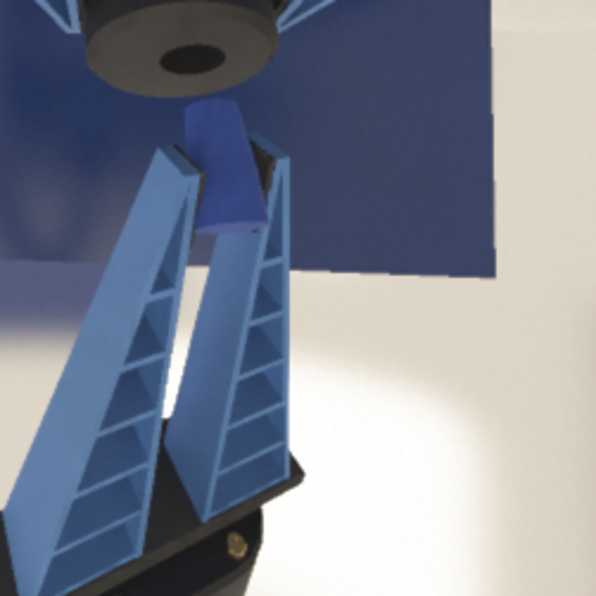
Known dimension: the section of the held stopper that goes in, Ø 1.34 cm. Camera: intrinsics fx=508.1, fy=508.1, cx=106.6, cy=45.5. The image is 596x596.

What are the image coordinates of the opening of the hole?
[192, 60]

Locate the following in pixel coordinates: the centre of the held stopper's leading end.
[210, 108]

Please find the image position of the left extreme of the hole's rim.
[159, 64]

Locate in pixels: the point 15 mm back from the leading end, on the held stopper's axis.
[223, 179]

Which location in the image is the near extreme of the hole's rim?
[190, 44]

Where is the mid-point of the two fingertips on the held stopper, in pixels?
[224, 152]

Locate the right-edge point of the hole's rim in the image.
[225, 56]

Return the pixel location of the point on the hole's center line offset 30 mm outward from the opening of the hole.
[207, 204]

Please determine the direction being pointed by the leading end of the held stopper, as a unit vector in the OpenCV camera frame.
[-0.07, -0.88, 0.47]

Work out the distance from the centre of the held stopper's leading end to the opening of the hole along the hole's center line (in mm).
9

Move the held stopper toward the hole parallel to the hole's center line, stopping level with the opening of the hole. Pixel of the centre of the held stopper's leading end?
[206, 70]

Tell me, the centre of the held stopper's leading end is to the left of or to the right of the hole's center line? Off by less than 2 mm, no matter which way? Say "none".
Right

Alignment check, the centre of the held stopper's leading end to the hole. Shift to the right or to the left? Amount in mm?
3 mm left

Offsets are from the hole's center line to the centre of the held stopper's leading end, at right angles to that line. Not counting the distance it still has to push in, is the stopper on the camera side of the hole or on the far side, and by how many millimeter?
On the far side, 6 mm.

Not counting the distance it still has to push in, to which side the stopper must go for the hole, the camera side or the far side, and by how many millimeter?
To the camera side, 6 mm.

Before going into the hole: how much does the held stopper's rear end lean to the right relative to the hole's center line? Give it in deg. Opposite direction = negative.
+3
